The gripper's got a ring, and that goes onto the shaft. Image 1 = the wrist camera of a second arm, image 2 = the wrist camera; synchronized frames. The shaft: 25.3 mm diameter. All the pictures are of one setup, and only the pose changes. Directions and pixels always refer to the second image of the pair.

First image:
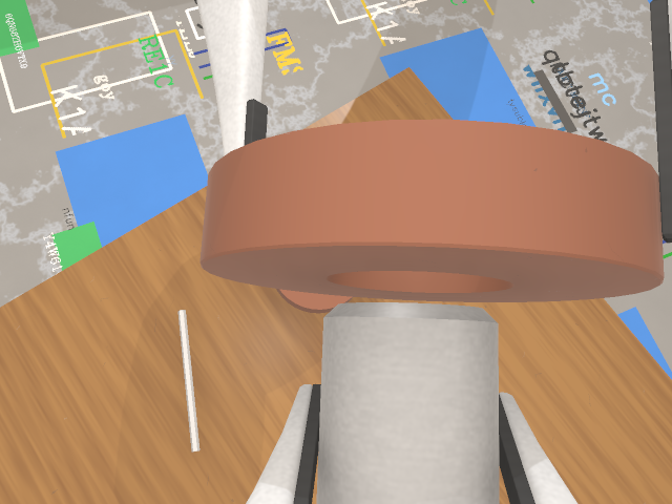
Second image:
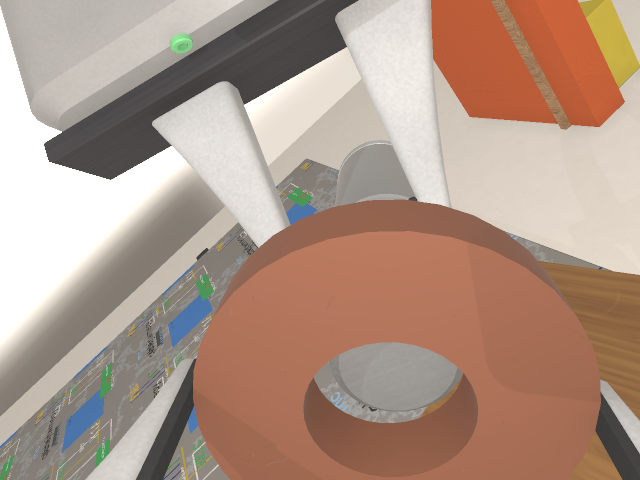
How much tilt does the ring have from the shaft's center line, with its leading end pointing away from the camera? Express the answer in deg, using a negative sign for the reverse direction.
-1
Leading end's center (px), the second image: (386, 364)
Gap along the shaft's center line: 3.3 mm

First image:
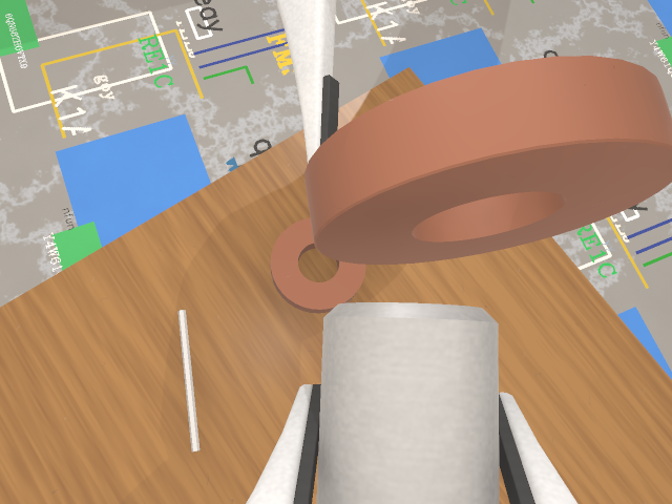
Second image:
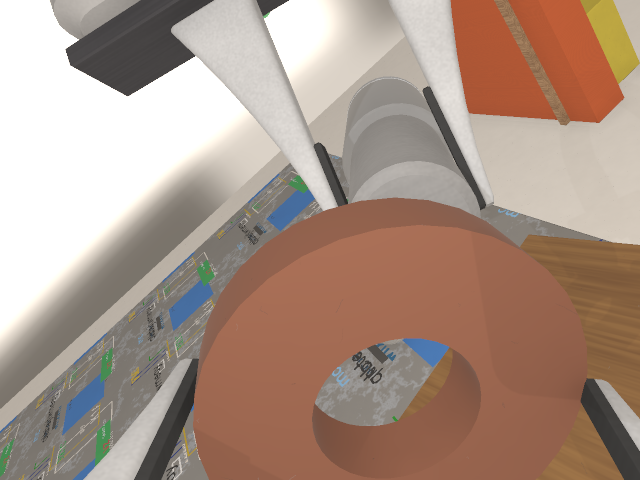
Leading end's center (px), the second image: (379, 365)
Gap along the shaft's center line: 16.5 mm

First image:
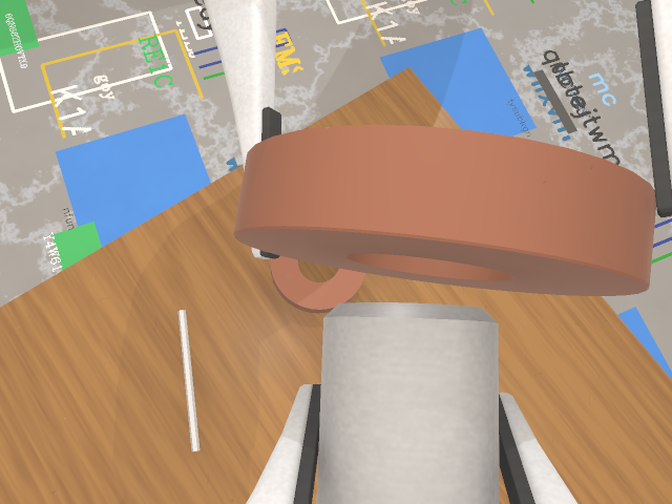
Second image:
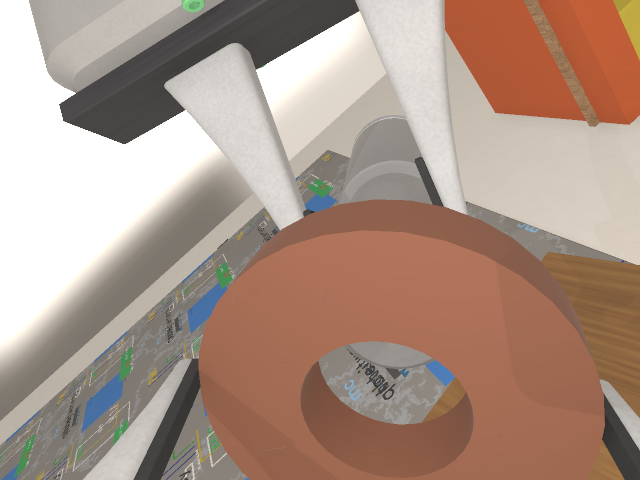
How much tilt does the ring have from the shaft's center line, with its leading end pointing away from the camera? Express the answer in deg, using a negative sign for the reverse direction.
-1
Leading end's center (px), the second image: (392, 364)
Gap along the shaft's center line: 6.5 mm

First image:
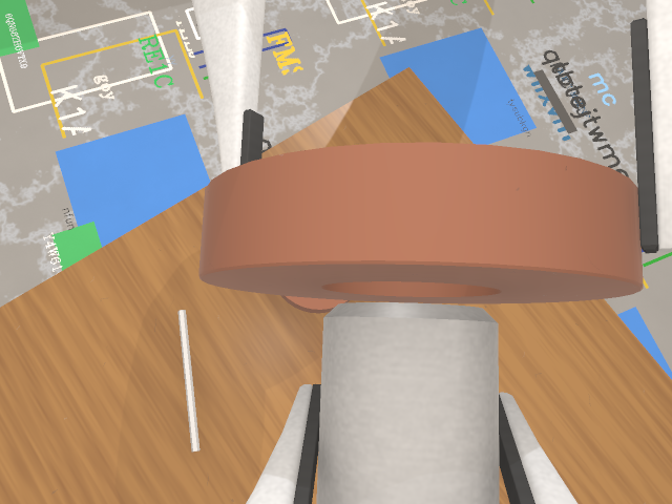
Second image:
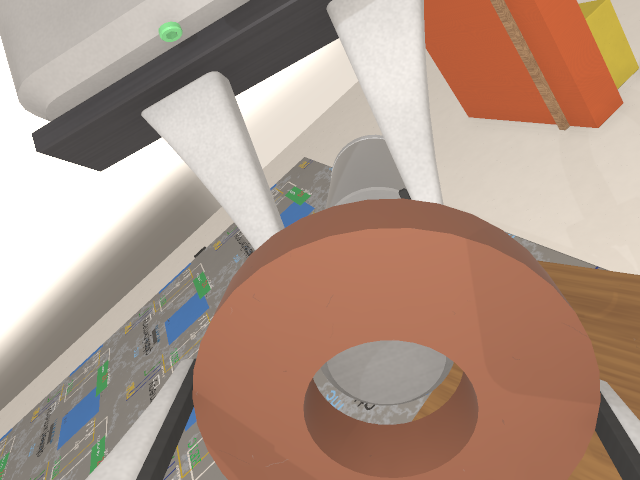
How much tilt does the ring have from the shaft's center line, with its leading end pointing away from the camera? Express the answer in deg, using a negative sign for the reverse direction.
0
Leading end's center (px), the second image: (386, 365)
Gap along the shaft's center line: 2.5 mm

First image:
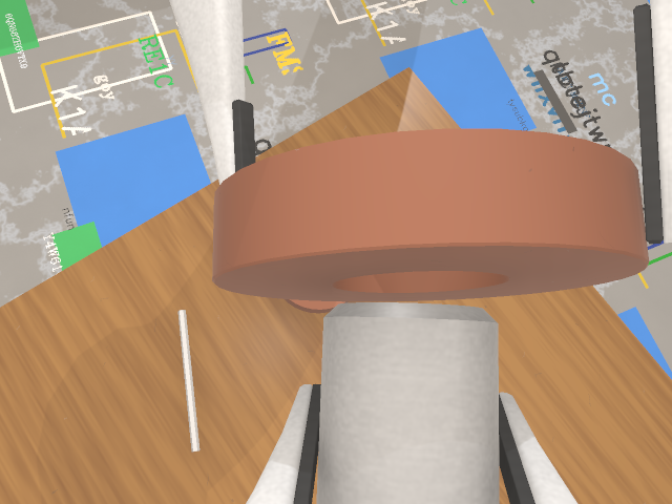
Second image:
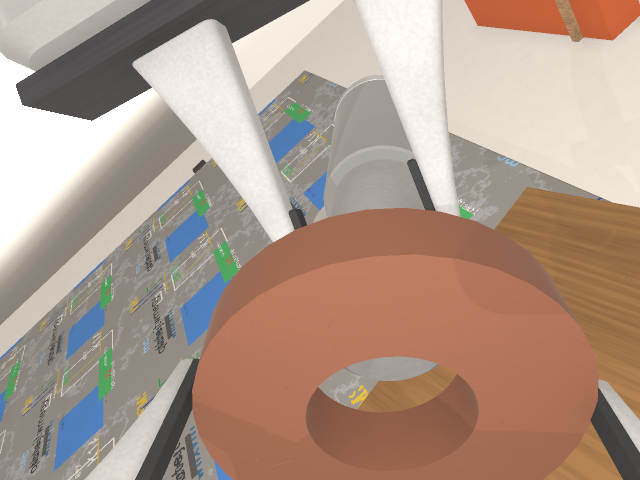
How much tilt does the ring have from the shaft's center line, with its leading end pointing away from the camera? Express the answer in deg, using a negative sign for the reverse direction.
0
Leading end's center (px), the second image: (384, 361)
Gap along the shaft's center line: 3.7 mm

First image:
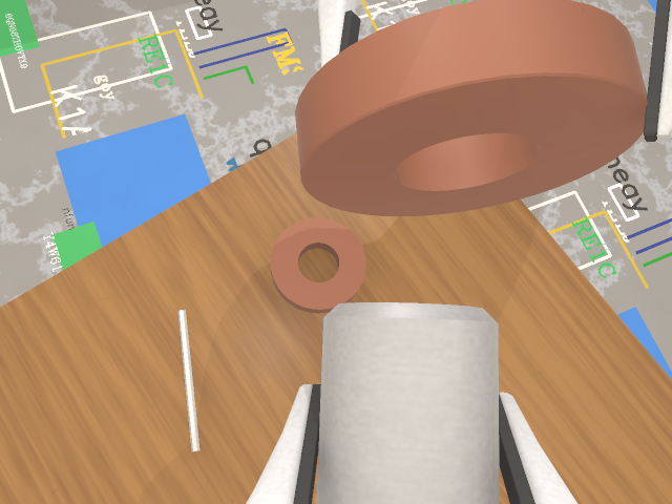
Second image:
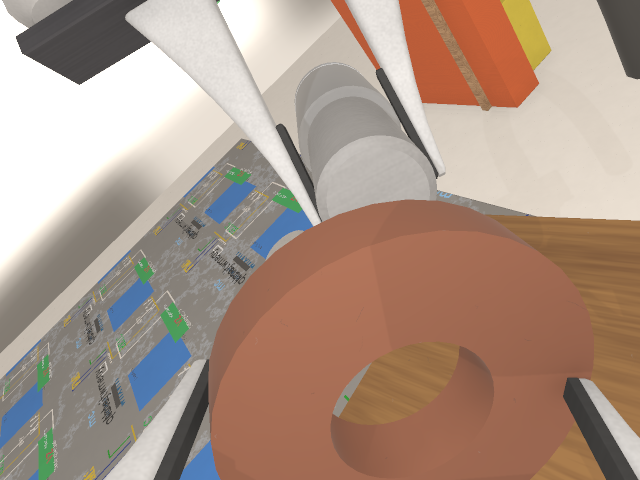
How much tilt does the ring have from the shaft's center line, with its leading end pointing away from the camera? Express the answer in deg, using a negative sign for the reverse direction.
-4
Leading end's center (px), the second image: (388, 365)
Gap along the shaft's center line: 27.3 mm
